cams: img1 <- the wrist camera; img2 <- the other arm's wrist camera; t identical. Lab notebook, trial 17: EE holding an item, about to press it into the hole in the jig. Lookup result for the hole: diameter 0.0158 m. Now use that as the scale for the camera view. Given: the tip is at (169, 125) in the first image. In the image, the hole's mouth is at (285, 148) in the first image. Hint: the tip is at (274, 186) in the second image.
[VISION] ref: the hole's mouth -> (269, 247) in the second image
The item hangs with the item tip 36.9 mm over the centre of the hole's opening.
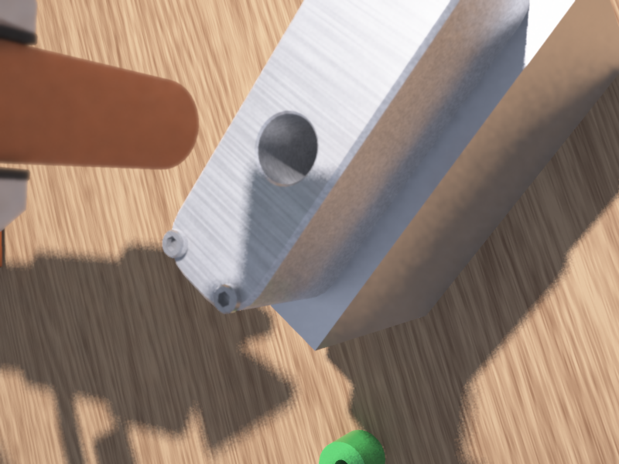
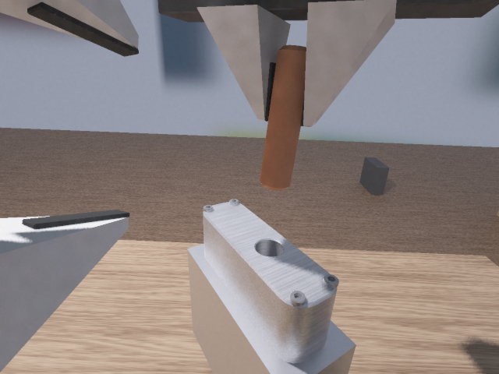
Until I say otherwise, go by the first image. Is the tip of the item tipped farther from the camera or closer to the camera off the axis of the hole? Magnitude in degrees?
Farther, 5.1°
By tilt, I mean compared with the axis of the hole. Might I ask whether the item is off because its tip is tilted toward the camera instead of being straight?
No
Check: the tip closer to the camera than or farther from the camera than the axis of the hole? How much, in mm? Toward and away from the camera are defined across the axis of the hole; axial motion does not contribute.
0 mm
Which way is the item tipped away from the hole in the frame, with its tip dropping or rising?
rising
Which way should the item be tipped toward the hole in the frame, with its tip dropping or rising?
dropping
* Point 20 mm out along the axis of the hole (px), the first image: (230, 137)
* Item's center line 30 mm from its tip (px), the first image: (24, 105)
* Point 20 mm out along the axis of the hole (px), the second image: (271, 215)
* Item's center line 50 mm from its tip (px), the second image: (291, 79)
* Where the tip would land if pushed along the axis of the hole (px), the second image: (269, 247)
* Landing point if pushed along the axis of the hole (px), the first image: (284, 149)
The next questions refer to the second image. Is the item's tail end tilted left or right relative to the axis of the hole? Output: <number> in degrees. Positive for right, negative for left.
4.5
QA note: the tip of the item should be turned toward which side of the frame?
Right
